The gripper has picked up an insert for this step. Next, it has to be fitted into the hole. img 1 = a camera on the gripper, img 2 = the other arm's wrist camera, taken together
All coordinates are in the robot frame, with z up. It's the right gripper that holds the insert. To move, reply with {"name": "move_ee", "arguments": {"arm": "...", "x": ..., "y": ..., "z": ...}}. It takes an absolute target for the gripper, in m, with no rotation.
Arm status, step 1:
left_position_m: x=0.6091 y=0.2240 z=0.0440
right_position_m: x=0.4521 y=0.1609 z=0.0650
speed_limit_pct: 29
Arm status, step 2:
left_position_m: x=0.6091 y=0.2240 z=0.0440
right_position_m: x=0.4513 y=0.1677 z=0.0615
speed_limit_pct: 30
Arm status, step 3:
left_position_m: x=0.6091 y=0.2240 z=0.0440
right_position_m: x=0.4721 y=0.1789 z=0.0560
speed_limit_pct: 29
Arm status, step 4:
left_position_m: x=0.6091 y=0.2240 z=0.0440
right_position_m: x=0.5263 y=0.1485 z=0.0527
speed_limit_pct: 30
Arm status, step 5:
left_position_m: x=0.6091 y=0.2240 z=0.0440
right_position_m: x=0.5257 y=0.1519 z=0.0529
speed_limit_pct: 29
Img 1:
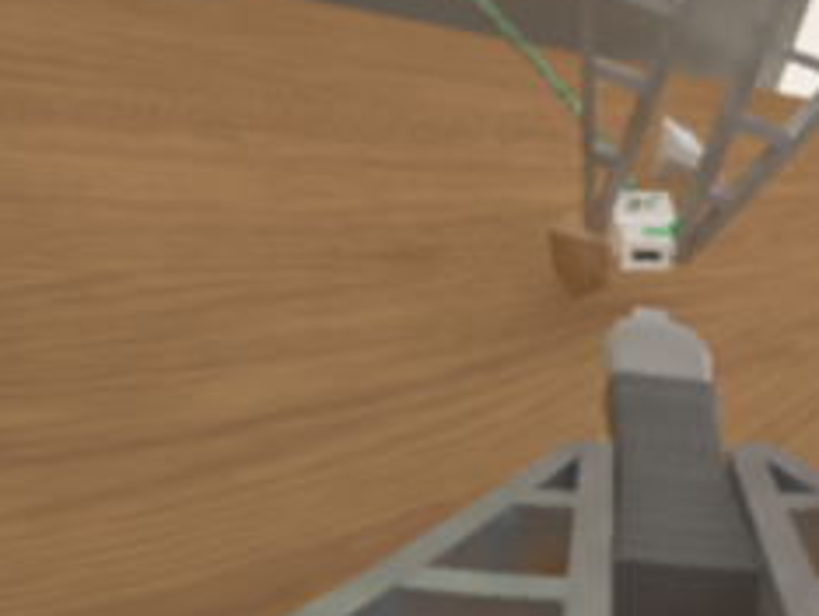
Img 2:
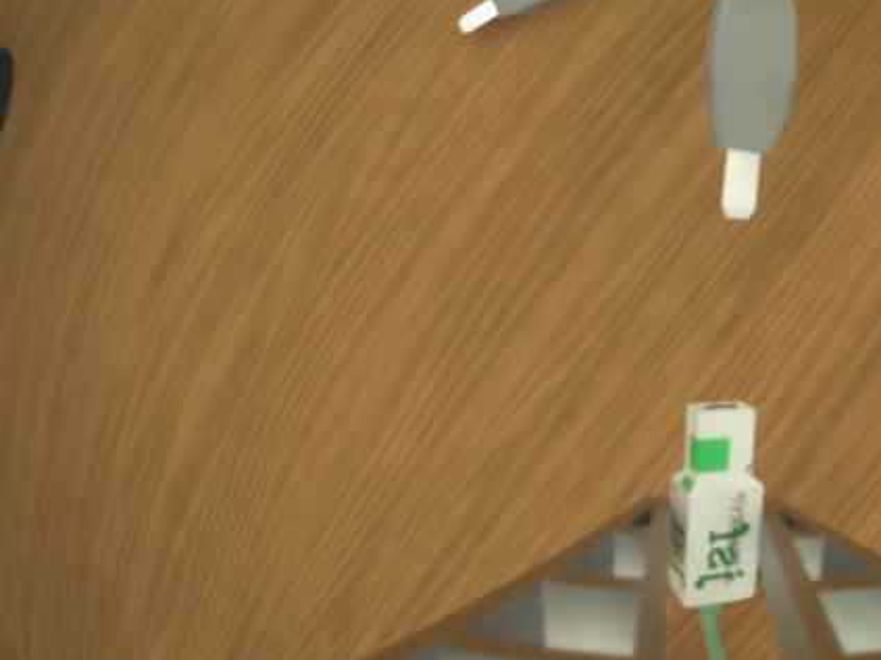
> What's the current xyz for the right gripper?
x=0.5257 y=0.1519 z=0.0529
